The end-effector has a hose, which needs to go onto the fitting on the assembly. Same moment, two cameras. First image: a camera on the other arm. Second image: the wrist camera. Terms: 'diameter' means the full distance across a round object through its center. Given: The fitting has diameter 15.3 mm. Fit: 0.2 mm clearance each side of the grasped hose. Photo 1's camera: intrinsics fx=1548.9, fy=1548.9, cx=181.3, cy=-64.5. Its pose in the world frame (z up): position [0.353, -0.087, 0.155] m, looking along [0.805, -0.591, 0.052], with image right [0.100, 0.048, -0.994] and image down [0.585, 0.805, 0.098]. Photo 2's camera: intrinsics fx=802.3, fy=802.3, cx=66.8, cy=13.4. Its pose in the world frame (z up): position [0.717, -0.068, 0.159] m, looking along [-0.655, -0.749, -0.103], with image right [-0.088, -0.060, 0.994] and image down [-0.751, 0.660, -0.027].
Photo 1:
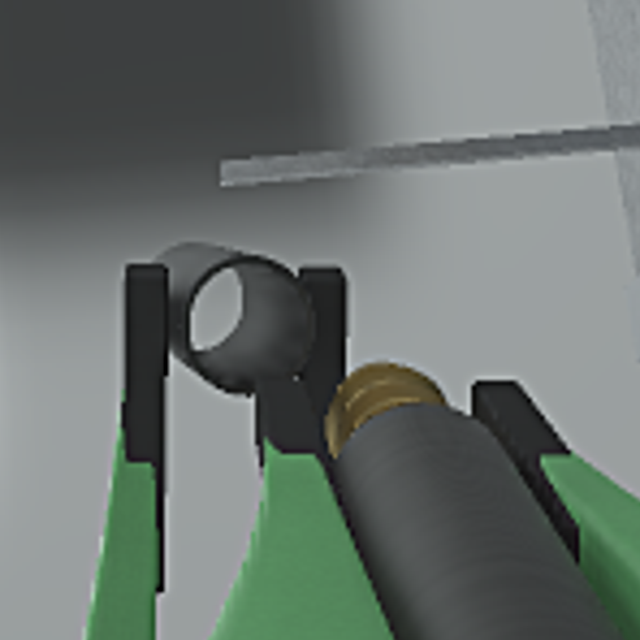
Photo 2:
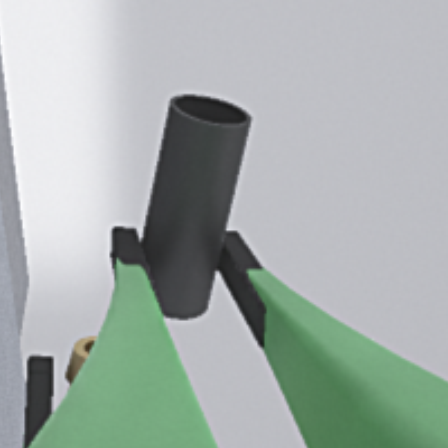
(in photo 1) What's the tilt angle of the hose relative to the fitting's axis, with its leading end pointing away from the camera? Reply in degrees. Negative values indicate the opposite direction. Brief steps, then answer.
Leading end at (249, 325)
30 mm back along its center line: (211, 307)
If it were straight, that would be at (235, 268)
The difference has a component of 27.7 px further from the camera
At about 6.65 px/mm, that's 27.7 / 6.65 = 4.2 mm
Its rear end leans asin(4.2 / 30) = 8° that way, so its leading end points nearer to the camera
=> -8
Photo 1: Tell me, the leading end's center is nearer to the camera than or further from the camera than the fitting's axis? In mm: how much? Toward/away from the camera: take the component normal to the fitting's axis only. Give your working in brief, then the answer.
Photo 1: leading end at (249, 325), fitting at (381, 408)
Photo 2: leading end at (169, 296), fitting at (100, 348)
Let g be the gap along the axis, d the offset away from photo 1's camera, and s the offset to the right in photo 1
s ≈ -12.2 mm
In photo 1 it looks 16.1 mm out along the axis: 0.35 g - 0.93 d - 0.08 s = 16.1
In photo 2 it looks 12.1 mm out along the axis: 0.9 g - 0.42 d + 0.12 s = 12.1
Solving: g = 9.1 mm, d = -12.8 mm
=> nearer, 12.8 mm
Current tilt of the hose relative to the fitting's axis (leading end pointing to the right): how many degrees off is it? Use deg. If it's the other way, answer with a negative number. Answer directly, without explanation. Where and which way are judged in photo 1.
+10
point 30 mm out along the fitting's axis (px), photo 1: (348, 338)
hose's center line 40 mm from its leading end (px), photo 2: (204, 136)
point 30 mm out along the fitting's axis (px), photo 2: (106, 214)
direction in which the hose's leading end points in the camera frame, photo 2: [-0.16, 0.96, 0.24]
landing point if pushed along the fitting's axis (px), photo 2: (167, 334)
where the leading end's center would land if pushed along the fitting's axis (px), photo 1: (254, 346)
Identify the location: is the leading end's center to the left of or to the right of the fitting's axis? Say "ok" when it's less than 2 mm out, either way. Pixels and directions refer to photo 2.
right
